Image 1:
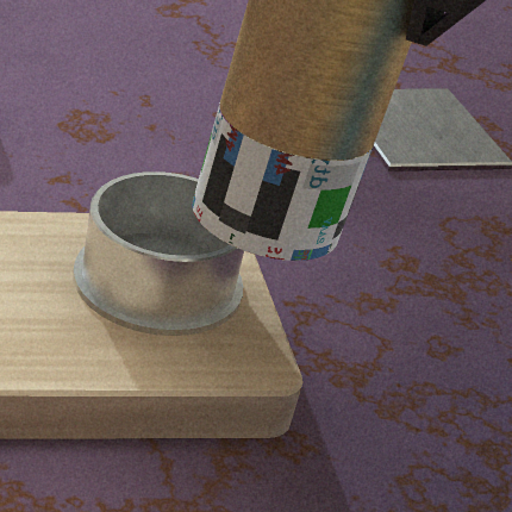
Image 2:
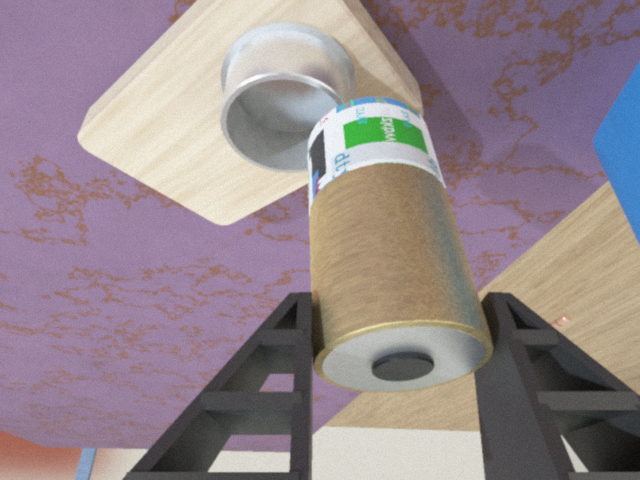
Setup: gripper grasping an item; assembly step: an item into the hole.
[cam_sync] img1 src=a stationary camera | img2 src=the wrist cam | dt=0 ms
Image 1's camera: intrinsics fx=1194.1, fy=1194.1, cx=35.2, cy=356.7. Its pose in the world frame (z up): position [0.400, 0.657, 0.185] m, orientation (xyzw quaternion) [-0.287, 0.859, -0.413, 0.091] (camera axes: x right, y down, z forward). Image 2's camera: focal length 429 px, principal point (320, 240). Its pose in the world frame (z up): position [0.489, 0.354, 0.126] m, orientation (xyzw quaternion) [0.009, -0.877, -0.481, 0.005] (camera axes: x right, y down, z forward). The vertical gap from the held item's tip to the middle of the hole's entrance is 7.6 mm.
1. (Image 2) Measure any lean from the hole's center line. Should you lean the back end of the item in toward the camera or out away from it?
away

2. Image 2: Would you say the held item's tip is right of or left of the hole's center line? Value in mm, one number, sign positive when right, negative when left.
23

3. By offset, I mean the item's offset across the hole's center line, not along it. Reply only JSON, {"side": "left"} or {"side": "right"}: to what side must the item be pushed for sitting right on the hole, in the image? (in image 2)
{"side": "left"}

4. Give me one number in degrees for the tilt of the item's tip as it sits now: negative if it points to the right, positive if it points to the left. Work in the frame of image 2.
+2°
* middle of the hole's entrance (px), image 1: (169, 213)
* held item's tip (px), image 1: (264, 221)
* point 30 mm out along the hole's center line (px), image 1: (191, 96)
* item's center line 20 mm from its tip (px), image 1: (290, 139)
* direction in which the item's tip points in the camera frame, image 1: [-0.16, 0.79, 0.59]
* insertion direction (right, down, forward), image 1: [-0.08, 0.76, 0.64]
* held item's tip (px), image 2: (367, 149)
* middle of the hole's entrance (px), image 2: (286, 130)
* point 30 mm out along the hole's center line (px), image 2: (281, 216)
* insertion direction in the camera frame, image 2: [0.00, -0.84, 0.54]
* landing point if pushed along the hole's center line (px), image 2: (366, 129)
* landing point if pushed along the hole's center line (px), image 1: (257, 249)

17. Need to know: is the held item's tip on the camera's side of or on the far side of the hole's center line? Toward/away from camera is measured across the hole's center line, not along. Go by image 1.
camera's side

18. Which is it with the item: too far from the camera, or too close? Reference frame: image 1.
Too close to the camera, 8 mm.

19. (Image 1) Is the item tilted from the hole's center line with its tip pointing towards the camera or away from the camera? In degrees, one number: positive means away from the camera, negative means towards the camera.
-5

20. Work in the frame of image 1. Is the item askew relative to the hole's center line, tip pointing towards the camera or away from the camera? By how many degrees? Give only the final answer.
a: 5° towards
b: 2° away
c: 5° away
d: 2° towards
a
